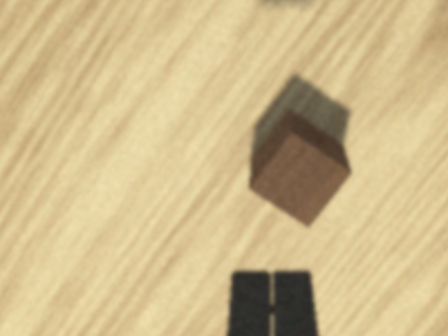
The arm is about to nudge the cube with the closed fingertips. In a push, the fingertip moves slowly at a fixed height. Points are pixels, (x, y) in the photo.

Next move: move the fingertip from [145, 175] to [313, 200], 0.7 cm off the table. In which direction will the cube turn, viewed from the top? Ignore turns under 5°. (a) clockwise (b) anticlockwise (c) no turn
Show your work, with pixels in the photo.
In the photo, it goes mostly right.
The center of mass is at [298, 166]. Projected to the push's height, it's at [297, 160].
The push's line passes below the center of mass.
Pushing right, below the center of mass, turns it counterclockwise.
Answer: b
